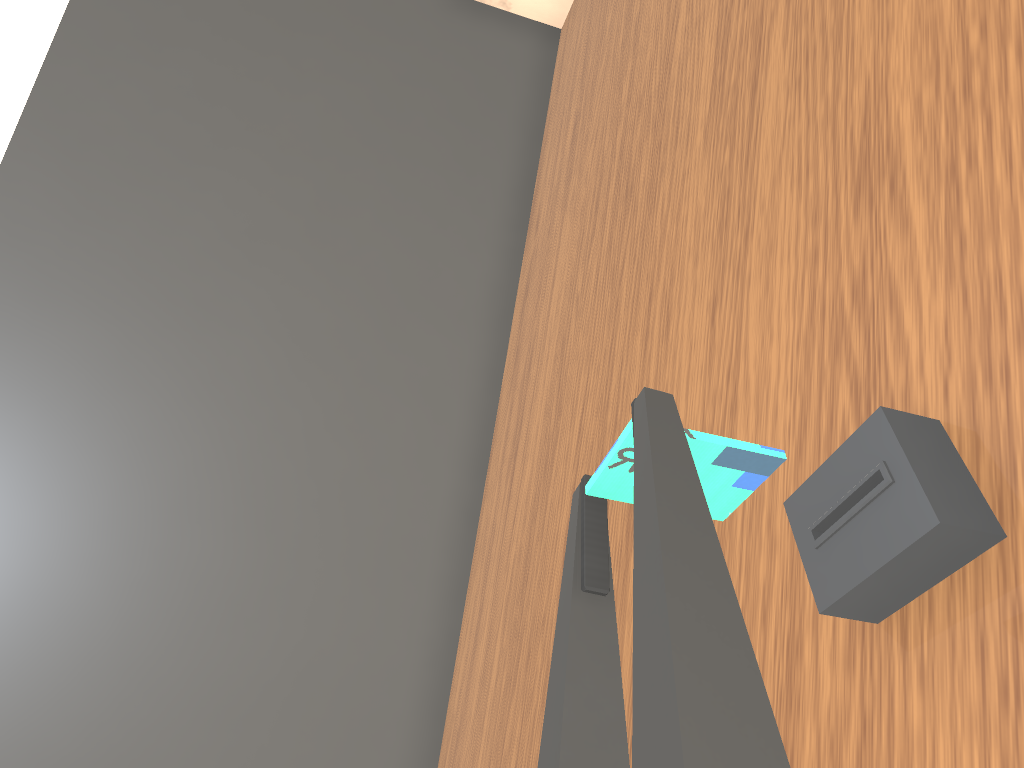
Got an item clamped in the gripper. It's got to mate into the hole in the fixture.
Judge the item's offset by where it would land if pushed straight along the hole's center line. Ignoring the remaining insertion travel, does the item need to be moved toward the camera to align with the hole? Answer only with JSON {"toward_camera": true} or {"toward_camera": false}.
{"toward_camera": false}
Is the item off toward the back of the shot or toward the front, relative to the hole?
Toward the front
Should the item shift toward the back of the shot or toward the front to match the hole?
Toward the back
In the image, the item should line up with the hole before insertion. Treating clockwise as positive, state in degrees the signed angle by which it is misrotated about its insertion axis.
+3°
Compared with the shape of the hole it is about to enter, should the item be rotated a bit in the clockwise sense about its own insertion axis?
No
